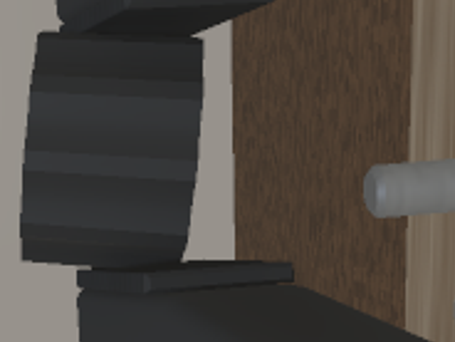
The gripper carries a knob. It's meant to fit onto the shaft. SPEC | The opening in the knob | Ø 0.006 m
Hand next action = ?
Swing the knob's tail end 9 degrees down in the image and 6 degrees closer to the camera, pivoting on its leading end. Shift the knob 5.7 mm down in the image and 2.5 mm farther from the camera. Then slide it straight on.
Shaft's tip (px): (370, 192)
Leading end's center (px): (188, 155)
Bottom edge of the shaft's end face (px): (371, 212)
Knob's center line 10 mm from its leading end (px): (94, 149)
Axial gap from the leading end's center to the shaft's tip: 19.2 mm
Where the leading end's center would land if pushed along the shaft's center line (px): (375, 138)
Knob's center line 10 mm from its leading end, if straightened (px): (94, 164)
